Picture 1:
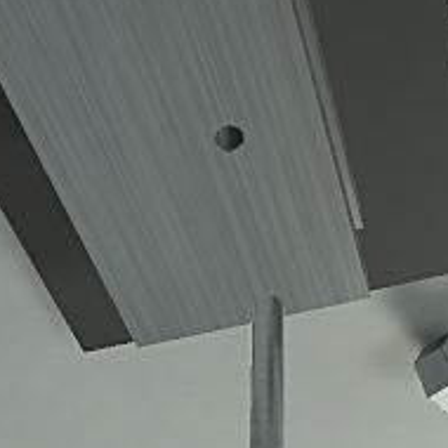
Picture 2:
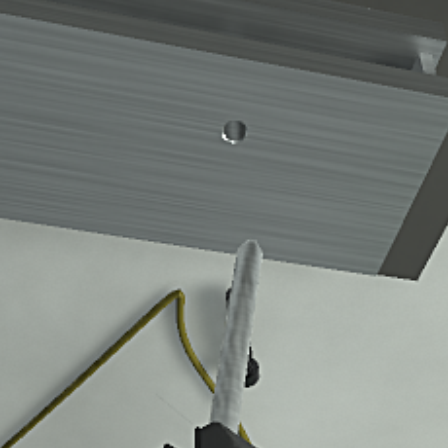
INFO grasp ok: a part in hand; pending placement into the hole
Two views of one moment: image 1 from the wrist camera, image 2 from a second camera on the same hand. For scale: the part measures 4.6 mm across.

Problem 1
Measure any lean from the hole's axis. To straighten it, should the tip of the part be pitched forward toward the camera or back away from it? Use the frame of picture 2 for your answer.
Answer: The tip should be pitched forward toward the camera.
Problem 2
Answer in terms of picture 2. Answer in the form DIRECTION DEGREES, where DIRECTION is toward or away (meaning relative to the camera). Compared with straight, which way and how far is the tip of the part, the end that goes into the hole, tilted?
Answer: away 3
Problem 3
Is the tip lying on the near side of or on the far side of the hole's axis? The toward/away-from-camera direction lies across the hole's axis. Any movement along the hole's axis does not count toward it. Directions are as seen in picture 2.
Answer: near side
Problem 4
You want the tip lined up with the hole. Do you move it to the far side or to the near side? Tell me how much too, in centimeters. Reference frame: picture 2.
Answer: 0.6 cm to the far side
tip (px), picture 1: (268, 298)
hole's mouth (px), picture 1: (229, 139)
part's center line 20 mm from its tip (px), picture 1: (267, 383)
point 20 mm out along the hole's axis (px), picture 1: (228, 215)
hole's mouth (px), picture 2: (234, 131)
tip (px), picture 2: (251, 243)
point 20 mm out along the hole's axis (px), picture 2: (236, 195)
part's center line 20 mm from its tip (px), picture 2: (239, 321)
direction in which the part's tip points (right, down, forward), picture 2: [0.13, -0.80, 0.59]
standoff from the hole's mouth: 4.0 cm
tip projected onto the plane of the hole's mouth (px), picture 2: (245, 107)
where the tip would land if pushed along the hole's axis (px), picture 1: (264, 133)
